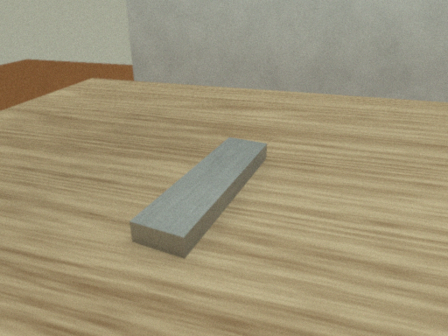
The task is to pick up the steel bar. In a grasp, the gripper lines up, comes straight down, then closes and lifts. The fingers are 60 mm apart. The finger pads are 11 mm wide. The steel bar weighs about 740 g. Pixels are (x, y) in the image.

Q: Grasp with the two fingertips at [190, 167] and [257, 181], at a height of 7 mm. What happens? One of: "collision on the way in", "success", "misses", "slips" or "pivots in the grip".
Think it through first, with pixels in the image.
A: Way in: clear.
The fingers overlap it by 8 mm from their tips.
Width at the pads: 38 mm
Once gripped, the pads press on it head-on.
Weight: about 740 g
Center of mass: [212, 183], 19 mm horizontally from the middle of where it's gripped
The pads can hold that.
Answer: success
